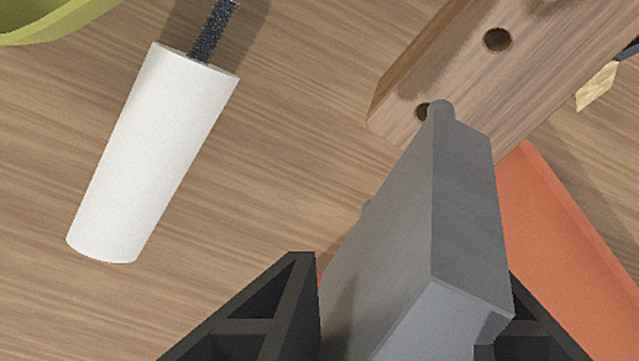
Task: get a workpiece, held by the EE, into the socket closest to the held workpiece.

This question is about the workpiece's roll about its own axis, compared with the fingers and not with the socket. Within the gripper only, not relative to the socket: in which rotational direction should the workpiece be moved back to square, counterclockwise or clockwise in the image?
Counterclockwise
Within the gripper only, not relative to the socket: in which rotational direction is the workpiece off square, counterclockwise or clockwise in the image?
Clockwise
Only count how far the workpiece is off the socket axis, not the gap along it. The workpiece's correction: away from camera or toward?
Toward the camera.
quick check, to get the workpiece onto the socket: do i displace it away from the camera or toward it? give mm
toward the camera, 5.3 mm
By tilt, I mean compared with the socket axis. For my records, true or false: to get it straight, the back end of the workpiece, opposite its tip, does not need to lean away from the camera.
False
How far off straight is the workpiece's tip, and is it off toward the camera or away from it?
9.1°, away from the camera
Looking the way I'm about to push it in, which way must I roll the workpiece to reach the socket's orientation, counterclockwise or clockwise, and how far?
Clockwise, 5.8°.
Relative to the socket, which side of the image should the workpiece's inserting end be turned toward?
Right
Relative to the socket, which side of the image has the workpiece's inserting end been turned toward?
Left
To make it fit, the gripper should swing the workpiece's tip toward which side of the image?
Right
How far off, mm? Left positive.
8.8 mm
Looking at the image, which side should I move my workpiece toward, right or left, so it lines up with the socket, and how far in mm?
Right, 8.8 mm
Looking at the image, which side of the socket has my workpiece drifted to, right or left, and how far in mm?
Left, 8.8 mm
